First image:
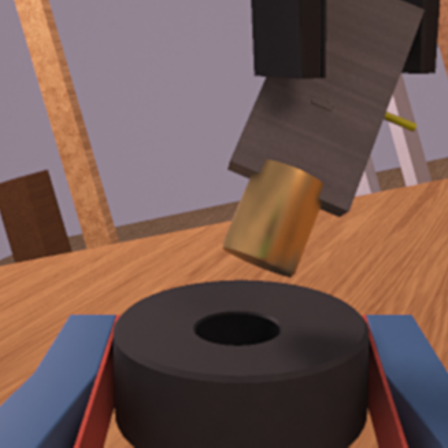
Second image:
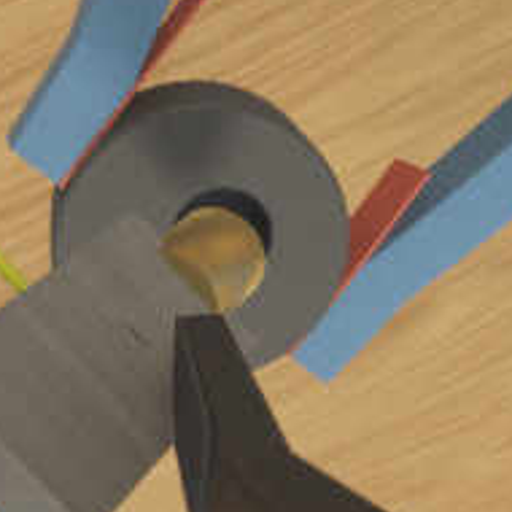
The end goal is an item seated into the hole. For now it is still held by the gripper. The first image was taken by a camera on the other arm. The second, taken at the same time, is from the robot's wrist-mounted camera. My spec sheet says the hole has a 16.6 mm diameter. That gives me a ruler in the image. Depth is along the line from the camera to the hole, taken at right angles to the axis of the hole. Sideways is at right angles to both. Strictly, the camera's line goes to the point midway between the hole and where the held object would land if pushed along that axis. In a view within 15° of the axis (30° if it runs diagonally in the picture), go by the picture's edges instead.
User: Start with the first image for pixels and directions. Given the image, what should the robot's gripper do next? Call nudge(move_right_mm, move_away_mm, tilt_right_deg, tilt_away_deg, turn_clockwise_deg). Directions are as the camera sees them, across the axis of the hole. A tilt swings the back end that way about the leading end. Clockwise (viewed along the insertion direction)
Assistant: nudge(-3.7, 0.5, -22, -23, 0)
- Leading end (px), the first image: (257, 262)
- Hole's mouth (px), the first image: (237, 327)
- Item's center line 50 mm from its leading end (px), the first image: (346, 40)
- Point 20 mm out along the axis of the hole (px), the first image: (237, 226)
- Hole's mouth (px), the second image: (222, 237)
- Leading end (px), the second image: (220, 252)
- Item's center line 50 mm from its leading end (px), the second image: (44, 416)
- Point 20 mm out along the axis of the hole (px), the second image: (243, 287)
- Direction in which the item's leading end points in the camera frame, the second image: [0.54, -0.28, 0.79]
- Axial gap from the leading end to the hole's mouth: 13.1 mm
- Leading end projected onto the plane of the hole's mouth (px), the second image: (207, 222)
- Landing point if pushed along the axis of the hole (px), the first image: (256, 328)
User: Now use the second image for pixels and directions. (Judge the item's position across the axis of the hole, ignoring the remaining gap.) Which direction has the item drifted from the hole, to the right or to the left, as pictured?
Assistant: It has drifted to the left.
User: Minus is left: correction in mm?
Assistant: 1.2 mm
